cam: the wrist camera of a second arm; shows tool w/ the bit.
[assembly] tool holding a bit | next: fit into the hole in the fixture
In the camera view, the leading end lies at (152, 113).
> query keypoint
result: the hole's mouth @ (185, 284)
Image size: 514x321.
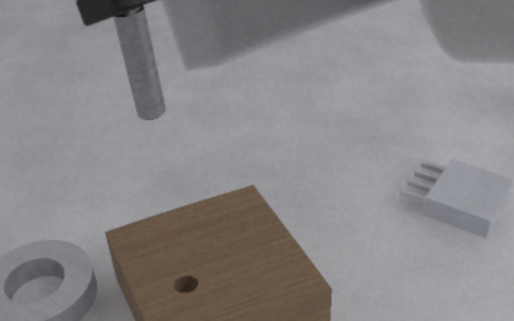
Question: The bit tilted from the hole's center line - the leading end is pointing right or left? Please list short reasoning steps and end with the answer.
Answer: Leading end at (152, 113)
20 mm back along its center line: (136, 47)
If it were straight, that would be at (143, 45)
The difference has a component of 6.4 px left
At about 4.13 px/mm, that's 6.4 / 4.13 = 1.5 mm
Its back end leans asin(1.5 / 20) = 4° that way, so its leading end points right
Answer: Right

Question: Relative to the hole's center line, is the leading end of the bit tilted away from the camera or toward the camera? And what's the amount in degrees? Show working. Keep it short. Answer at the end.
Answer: Leading end at (152, 113)
20 mm back along its center line: (136, 47)
If it were straight, that would be at (143, 45)
The difference has a component of 0.4 px toward the camera
At about 1.62 px/mm, that's 0.4 / 1.62 = 0.2 mm
Its back end leans asin(0.2 / 20) = 1° that way, so its leading end points away from the camera
Answer: 1° away

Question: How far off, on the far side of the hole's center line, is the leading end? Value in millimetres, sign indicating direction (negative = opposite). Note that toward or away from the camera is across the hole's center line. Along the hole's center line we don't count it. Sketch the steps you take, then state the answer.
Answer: Leading end at (152, 113), hole at (185, 284)
Gap along the axis ≈ 61.5 mm
Pushed straight in, it lands at (178, 281)
Its miss has a component of 3.6 px away from the camera
Scale that way ≈ 2.17 px/mm
Offset = 3.6 / 2.17 = 1.7 mm
Answer: 1.7

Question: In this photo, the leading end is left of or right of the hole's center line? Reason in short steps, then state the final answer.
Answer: Leading end at (152, 113), hole at (185, 284)
Gap along the axis ≈ 61.5 mm
Pushed straight in, it lands at (178, 281)
Its miss has a component of 7.0 px left
Scale that way ≈ 3.17 px/mm
Offset = 7.0 / 3.17 = 2.2 mm
Answer: Left
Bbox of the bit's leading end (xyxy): [140, 107, 163, 120]
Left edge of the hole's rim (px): (173, 286)
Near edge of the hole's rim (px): (187, 292)
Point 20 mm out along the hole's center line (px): (178, 236)
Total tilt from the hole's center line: 4°
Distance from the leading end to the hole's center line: 2.8 mm
